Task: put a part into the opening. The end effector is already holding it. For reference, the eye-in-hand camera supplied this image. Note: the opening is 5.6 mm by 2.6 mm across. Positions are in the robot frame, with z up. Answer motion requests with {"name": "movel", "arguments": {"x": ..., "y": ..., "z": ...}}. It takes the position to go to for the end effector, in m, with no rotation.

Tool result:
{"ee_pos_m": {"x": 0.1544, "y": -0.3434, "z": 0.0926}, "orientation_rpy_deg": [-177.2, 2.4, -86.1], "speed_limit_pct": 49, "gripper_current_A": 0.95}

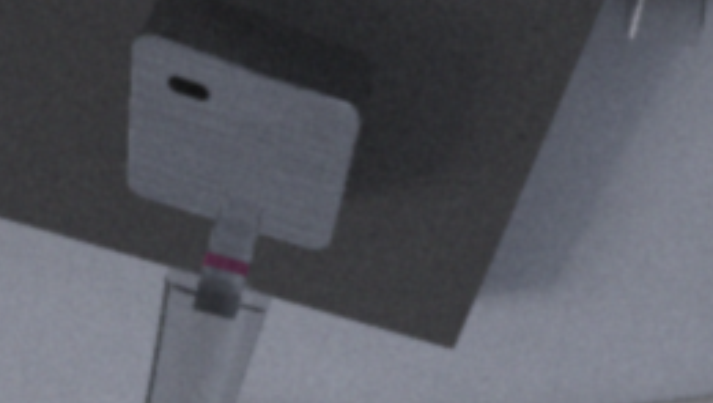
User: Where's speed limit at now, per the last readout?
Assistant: 49%

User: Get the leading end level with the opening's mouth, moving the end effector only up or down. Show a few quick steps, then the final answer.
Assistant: Now at {"x": 0.1544, "y": -0.3434, "z": 0.0926}
Move by {"x": 0.0000, "y": 0.0000, "z": -0.0299}
x: 0.1544 + 0.0000 = 0.1544
y: -0.3434 + 0.0000 = -0.3434
z: 0.0926 - 0.0299 = 0.0627
So: {"name": "movel", "arguments": {"x": 0.1544, "y": -0.3434, "z": 0.0627}}
